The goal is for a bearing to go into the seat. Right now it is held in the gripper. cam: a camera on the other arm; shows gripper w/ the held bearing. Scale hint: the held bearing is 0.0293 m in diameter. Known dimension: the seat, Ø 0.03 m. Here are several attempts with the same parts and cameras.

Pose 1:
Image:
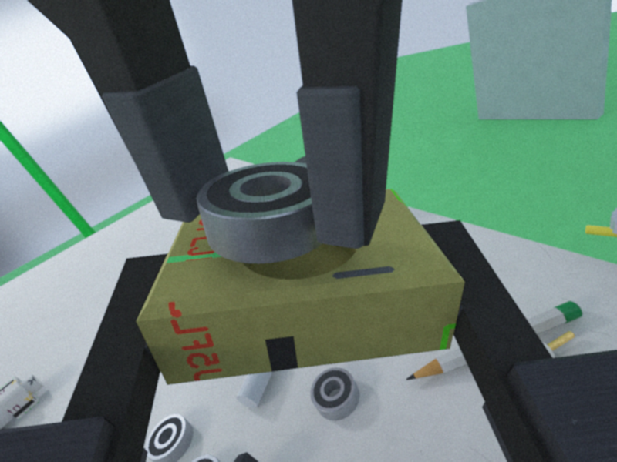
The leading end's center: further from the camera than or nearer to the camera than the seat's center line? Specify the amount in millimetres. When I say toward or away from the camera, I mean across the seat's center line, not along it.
2.7 mm nearer
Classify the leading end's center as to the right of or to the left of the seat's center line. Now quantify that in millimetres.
5.7 mm left
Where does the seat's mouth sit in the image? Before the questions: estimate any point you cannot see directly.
(298, 240)
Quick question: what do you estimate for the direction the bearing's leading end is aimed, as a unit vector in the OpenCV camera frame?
[0.08, 0.85, 0.52]

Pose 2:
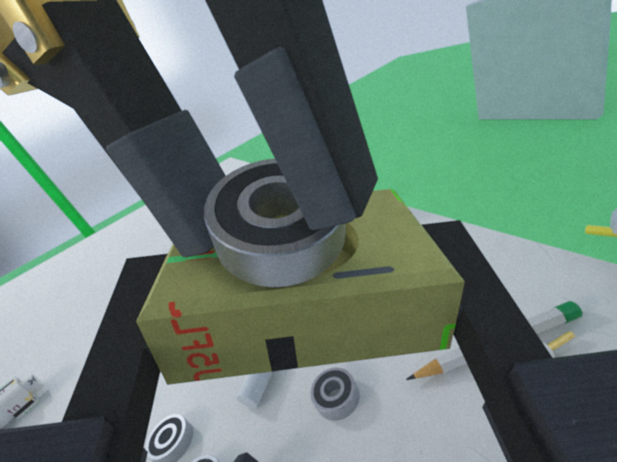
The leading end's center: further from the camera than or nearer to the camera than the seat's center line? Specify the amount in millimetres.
5.0 mm nearer
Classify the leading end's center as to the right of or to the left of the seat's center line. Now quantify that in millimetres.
3.9 mm left
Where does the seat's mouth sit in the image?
(298, 240)
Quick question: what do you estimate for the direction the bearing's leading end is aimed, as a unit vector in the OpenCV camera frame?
[0.04, 0.67, 0.74]

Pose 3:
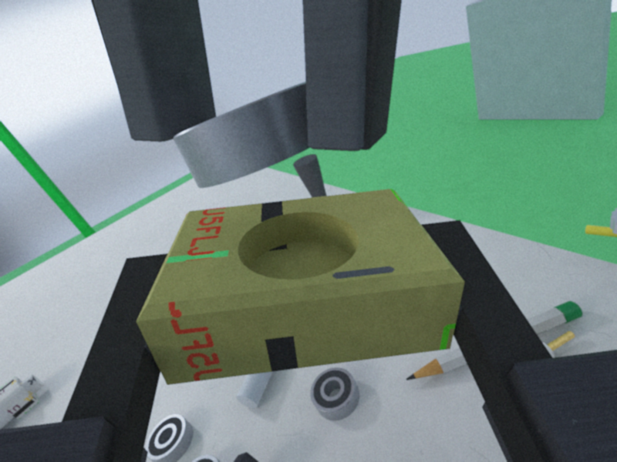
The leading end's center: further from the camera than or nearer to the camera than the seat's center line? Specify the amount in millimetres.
3.5 mm nearer
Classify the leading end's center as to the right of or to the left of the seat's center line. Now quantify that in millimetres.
4.8 mm left
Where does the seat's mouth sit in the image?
(298, 240)
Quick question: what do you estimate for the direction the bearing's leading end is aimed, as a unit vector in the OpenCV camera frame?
[0.36, 0.87, 0.35]

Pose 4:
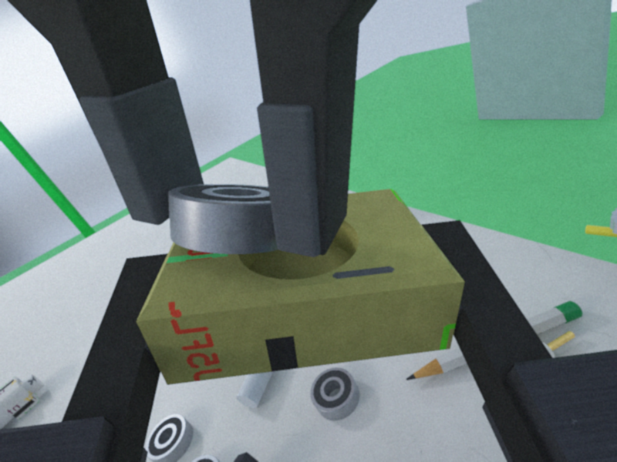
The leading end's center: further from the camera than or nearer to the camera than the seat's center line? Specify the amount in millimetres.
0.2 mm nearer
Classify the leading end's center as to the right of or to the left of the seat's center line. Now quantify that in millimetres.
14.3 mm left
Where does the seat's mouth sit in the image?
(298, 240)
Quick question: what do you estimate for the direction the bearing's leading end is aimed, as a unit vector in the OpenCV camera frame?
[-0.06, 0.96, 0.26]

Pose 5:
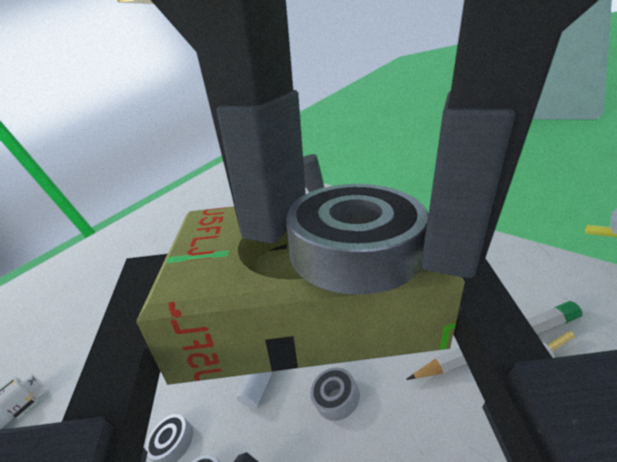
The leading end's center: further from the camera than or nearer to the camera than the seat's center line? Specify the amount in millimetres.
8.0 mm nearer
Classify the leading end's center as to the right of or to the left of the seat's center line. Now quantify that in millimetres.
13.3 mm right
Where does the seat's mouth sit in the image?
(298, 240)
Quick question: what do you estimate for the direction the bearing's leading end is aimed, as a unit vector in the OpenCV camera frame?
[0.06, 0.85, 0.52]

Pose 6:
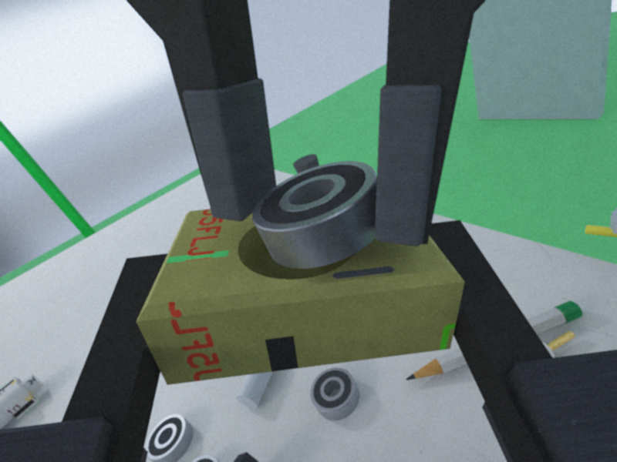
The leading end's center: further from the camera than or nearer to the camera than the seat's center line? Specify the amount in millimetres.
1.6 mm nearer
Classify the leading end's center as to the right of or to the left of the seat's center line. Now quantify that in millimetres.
7.0 mm right
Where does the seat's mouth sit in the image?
(298, 240)
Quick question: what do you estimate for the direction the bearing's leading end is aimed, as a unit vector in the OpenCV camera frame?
[0.35, 0.80, 0.49]

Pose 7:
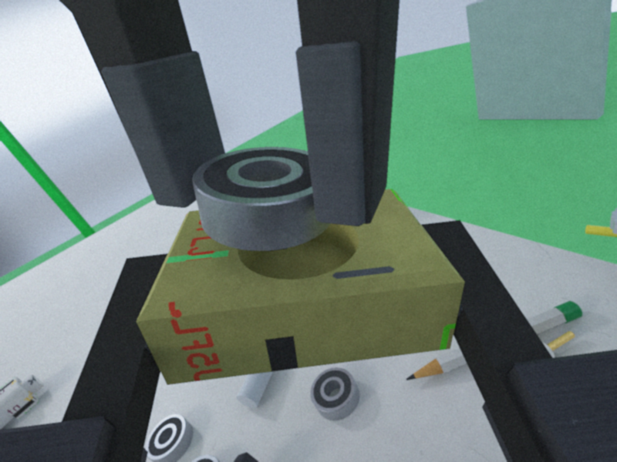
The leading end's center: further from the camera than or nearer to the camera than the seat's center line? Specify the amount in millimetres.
2.8 mm nearer
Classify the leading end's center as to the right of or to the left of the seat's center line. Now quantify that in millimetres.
6.1 mm left
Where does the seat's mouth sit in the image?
(298, 240)
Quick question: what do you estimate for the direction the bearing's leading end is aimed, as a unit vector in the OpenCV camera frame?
[0.01, 0.83, 0.56]

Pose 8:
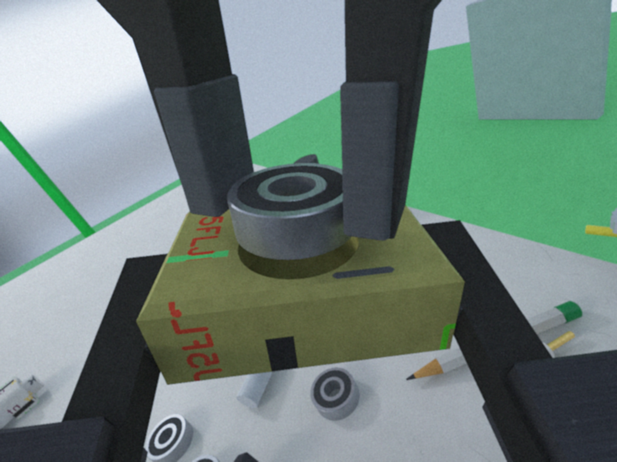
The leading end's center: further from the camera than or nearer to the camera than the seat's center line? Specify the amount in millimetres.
0.0 mm
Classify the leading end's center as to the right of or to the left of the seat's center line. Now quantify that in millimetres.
0.0 mm
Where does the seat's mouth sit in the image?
(298, 240)
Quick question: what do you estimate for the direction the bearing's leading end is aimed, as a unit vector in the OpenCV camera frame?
[0.08, 0.85, 0.52]
